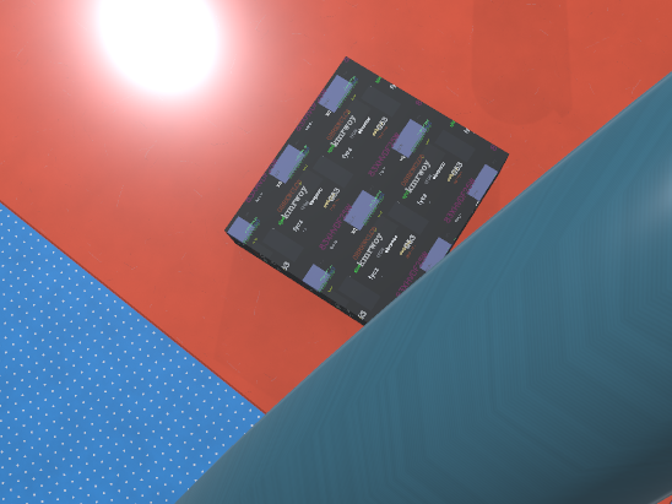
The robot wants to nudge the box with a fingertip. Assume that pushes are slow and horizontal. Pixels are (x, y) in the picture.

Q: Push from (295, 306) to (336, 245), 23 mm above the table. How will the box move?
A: It slides along with almost no turn.
